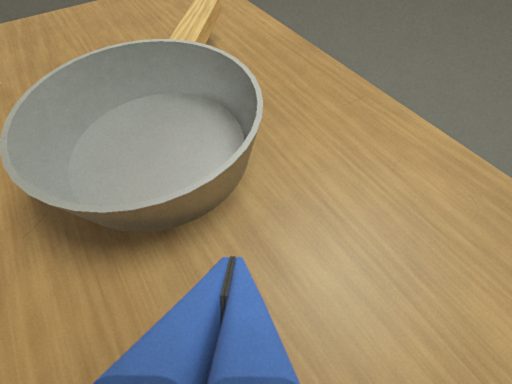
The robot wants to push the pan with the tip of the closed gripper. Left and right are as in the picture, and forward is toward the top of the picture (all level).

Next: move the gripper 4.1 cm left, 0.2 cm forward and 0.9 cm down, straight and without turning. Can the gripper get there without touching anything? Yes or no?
Yes

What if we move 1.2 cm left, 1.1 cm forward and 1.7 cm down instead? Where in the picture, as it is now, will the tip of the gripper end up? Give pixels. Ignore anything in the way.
(213, 262)

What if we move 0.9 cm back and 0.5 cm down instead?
(232, 299)
